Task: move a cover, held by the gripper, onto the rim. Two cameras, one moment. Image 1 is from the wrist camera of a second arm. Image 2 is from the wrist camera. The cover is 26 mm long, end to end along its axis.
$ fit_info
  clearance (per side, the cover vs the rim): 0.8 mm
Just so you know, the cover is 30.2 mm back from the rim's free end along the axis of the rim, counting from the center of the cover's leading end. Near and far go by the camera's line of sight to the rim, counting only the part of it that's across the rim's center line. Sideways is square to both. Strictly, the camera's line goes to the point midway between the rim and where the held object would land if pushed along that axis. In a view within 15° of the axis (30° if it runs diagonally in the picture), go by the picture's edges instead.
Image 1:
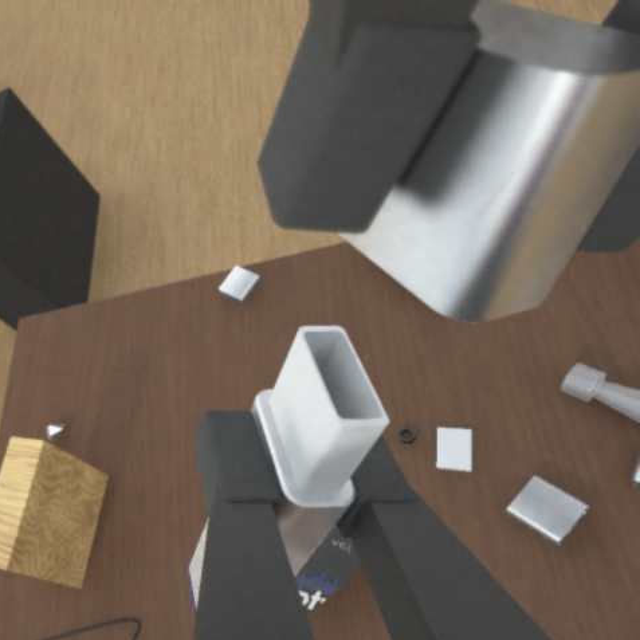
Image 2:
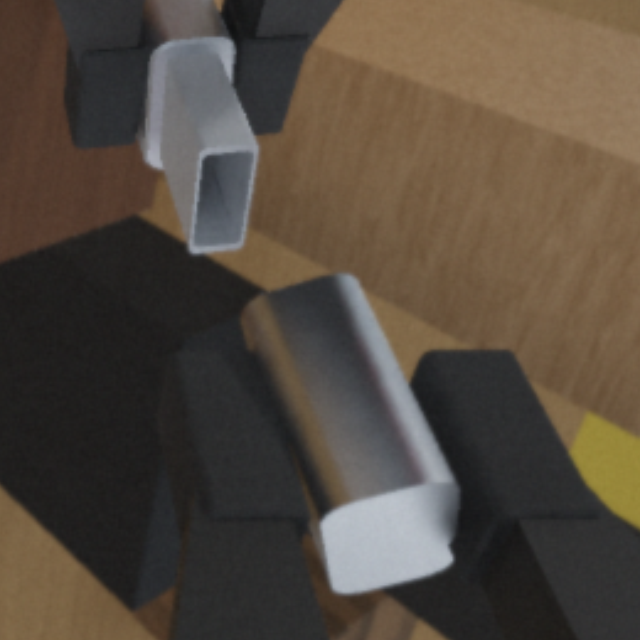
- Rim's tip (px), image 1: [340, 372]
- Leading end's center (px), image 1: [419, 251]
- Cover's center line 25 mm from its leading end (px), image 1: [504, 37]
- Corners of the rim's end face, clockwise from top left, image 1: [297, 326], [342, 325], [391, 425], [339, 426]
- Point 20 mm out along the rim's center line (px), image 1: [388, 285]
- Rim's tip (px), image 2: [222, 201]
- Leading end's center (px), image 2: [304, 340]
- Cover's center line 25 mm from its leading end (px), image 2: [387, 534]
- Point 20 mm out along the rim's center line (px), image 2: [259, 304]
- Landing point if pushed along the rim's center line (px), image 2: [240, 176]
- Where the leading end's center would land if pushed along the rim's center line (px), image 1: [338, 394]
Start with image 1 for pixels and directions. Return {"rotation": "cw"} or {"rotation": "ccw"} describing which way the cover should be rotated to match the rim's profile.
{"rotation": "cw"}
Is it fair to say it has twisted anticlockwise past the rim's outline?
Yes
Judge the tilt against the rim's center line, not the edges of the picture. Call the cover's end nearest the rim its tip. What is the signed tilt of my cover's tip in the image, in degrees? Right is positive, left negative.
6°
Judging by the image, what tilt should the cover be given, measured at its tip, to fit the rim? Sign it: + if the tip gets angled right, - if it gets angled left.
-6°
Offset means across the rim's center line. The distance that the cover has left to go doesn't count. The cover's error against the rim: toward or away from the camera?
Toward
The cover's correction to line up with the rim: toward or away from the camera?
Away
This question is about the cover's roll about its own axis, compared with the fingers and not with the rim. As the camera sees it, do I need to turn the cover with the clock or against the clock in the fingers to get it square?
with
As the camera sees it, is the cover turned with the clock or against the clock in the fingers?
against
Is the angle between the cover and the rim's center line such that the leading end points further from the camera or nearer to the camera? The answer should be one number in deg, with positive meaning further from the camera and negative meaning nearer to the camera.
-2
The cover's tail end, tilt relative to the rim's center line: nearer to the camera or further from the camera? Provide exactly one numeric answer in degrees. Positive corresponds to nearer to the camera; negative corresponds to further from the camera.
-2
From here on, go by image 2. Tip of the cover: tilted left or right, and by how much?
Left by 2°
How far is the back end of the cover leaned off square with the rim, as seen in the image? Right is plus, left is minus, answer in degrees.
2°
